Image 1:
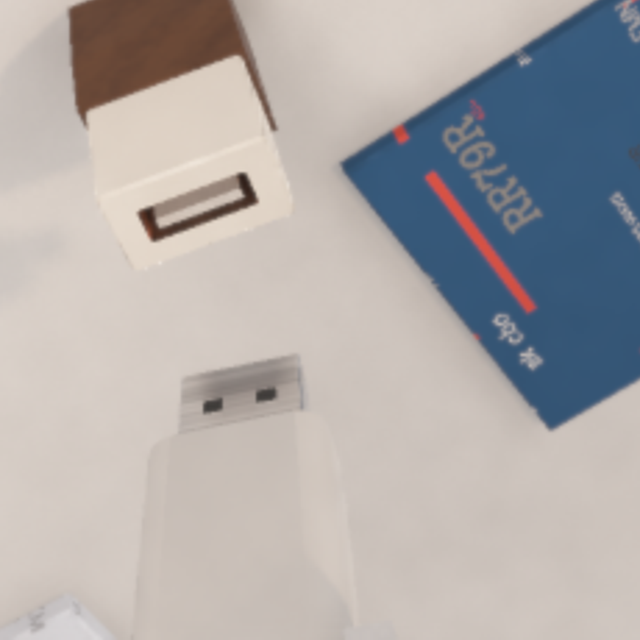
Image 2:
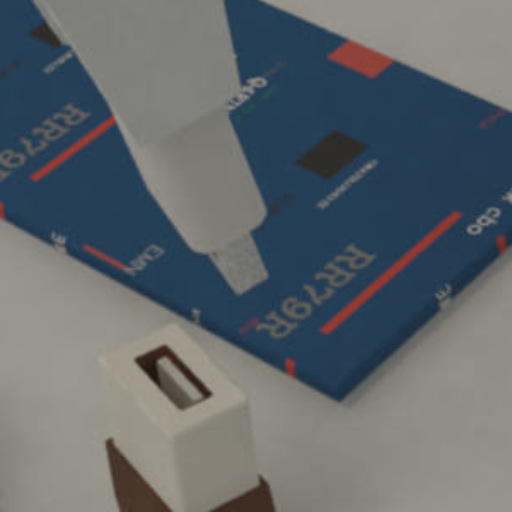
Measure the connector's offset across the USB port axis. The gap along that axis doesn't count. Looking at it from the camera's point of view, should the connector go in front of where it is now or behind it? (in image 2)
front
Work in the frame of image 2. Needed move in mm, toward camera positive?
3.4 mm
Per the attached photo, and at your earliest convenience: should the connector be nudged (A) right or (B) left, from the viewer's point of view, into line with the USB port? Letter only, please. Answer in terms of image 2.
B
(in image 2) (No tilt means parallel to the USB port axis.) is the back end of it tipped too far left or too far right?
left
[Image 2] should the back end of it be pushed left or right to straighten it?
right
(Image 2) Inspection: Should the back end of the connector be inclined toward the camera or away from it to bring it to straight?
The back end should be inclined 11° away from the camera.
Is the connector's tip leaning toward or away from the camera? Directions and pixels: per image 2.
It's leaning away from the camera.
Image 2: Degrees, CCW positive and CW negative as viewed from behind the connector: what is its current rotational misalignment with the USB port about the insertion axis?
-5°
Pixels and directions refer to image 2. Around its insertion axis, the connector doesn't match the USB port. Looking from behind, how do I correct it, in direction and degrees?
Counter-clockwise by 5°
